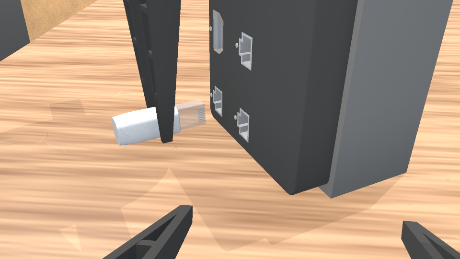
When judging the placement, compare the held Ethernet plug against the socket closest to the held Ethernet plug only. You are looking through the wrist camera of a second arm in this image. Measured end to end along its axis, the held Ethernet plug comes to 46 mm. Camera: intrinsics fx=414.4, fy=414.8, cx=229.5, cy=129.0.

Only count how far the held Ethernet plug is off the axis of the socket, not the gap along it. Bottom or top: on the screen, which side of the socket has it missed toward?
bottom
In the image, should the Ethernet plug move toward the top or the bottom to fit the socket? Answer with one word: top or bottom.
top
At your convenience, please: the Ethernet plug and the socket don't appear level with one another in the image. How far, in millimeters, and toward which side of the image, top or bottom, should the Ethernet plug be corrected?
Toward the top, 4 mm
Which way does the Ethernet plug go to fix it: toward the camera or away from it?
Toward the camera, 4 mm.
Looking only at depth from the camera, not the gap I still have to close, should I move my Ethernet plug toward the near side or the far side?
Toward the near side.
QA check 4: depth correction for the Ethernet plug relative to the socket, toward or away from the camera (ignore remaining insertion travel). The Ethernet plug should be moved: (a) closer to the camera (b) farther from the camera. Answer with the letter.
a
